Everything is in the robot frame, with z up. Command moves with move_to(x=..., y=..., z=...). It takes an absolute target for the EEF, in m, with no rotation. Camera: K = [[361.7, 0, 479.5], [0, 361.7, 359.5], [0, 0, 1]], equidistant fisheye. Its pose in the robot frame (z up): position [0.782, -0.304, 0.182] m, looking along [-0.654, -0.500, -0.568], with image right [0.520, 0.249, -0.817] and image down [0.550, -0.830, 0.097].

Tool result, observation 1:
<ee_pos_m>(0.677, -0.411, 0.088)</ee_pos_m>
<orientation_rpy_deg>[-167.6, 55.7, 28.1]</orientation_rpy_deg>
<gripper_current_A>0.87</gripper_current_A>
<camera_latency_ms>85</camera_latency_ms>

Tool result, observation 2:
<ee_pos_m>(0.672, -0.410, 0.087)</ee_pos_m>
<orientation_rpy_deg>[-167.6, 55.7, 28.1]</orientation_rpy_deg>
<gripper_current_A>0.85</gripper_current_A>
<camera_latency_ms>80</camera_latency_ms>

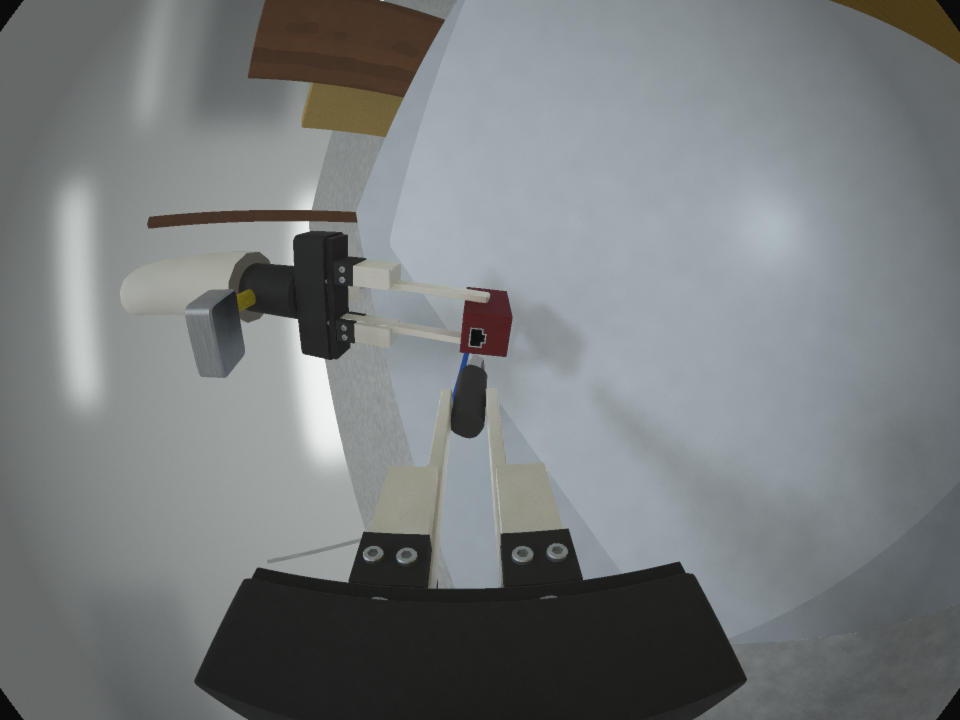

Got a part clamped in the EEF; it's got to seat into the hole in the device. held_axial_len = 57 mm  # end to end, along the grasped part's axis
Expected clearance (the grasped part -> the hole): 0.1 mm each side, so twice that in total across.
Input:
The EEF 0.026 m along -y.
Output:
move_to(x=0.672, y=-0.436, z=0.087)
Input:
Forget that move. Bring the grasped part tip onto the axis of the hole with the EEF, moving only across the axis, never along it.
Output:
move_to(x=0.672, y=-0.407, z=0.087)
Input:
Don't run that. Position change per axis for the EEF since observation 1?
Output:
(-0.005, 0.001, -0.001)
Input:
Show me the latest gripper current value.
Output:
0.85 A
